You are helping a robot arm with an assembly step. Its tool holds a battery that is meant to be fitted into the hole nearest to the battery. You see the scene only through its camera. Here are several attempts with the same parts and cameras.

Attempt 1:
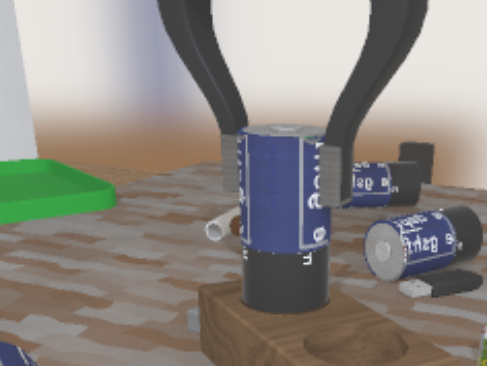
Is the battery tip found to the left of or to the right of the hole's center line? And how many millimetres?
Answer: 0.0 mm
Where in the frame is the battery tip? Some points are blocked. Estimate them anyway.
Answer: [285, 298]
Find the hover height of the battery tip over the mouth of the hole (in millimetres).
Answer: 0.2

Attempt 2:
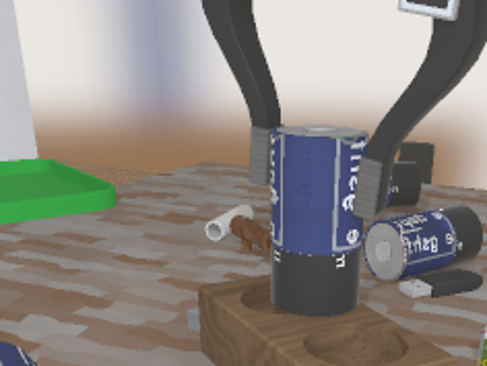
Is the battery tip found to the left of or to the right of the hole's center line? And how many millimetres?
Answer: 11.2 mm right
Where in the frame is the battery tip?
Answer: [315, 301]
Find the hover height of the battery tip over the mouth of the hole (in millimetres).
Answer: 0.4

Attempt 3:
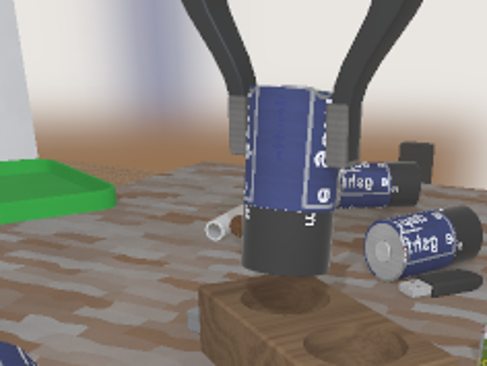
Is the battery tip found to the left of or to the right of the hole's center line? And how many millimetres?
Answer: 0.3 mm left
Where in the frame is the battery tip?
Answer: [284, 267]
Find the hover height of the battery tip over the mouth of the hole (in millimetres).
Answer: 12.9

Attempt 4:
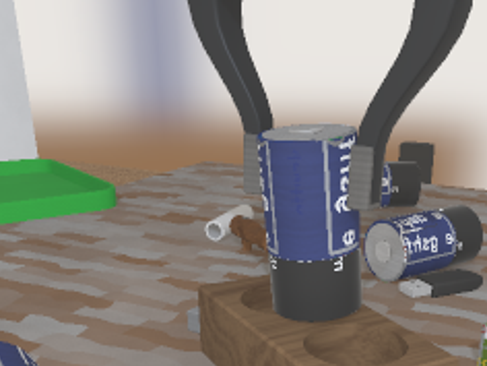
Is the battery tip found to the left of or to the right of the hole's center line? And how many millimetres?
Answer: 12.1 mm right
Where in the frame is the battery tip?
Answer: [317, 304]
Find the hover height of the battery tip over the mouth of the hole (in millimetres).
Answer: 1.4

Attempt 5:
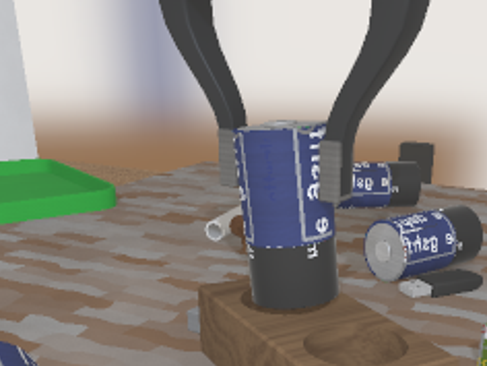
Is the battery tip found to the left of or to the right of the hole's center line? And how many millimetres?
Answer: 4.0 mm right
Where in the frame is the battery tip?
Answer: [296, 295]
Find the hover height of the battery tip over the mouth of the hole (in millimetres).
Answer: 1.8

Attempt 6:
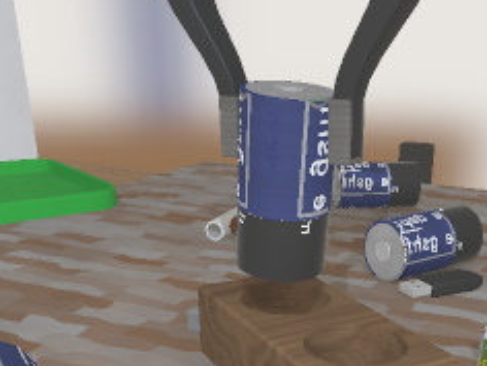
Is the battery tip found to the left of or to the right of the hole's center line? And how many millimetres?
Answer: 2.0 mm left
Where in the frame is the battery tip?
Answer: [280, 264]
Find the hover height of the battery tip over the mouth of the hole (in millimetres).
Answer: 13.9
